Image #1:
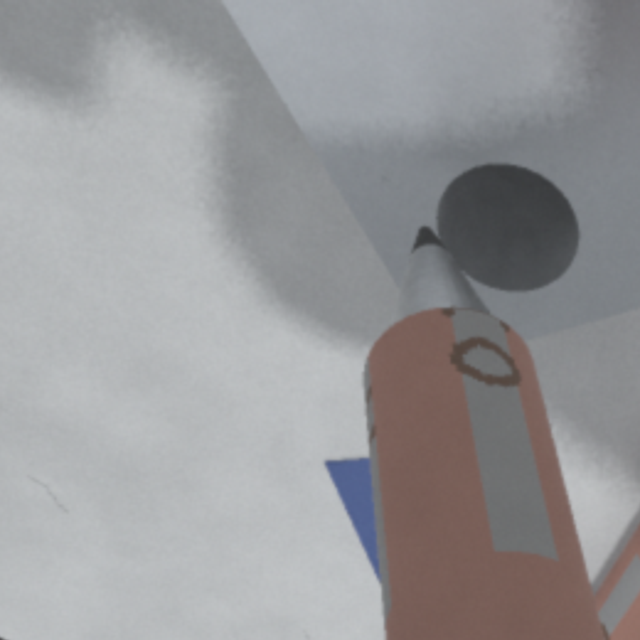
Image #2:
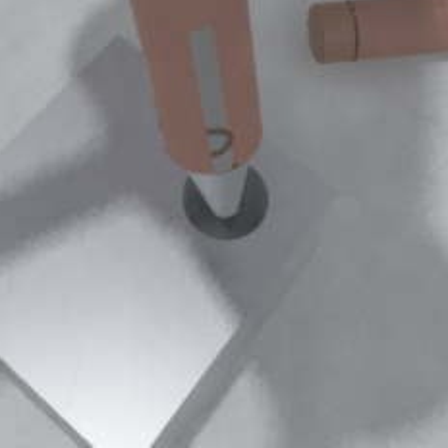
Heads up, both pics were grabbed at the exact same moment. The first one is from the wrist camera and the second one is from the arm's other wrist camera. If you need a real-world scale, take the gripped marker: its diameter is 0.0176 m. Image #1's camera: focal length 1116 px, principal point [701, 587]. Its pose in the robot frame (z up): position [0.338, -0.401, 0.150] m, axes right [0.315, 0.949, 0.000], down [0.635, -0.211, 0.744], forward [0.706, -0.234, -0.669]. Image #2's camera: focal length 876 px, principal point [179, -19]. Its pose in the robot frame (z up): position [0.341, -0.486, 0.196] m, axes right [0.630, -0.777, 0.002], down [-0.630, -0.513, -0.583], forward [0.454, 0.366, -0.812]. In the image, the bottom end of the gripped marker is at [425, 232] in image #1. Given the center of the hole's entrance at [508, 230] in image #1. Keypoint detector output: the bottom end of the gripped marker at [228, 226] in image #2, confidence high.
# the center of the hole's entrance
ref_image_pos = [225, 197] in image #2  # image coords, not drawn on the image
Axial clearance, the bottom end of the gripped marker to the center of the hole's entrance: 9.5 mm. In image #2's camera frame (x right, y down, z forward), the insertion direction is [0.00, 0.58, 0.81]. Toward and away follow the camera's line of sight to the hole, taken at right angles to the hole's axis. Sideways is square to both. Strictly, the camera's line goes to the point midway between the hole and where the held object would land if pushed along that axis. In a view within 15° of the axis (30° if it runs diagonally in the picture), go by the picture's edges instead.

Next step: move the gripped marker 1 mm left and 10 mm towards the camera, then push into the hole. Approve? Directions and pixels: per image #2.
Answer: No. That move goes the wrong way. Swing the gripped marker's rear end 9.5° right and 10.9° towards the camera, pivoting on its leading end. Move the gripped marker 1 mm left and 10 mm away from the camera. Then push it straight in.
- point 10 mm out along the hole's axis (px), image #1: [498, 273]
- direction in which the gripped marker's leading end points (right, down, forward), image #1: [-0.25, -0.72, 0.65]
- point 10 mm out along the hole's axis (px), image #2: [227, 178]
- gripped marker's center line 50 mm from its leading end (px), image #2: [199, 55]
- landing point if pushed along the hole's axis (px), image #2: [226, 242]
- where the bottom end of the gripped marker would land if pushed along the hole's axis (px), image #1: [438, 192]

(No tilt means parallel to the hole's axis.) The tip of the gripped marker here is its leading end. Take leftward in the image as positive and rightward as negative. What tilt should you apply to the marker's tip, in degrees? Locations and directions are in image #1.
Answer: -13.3°
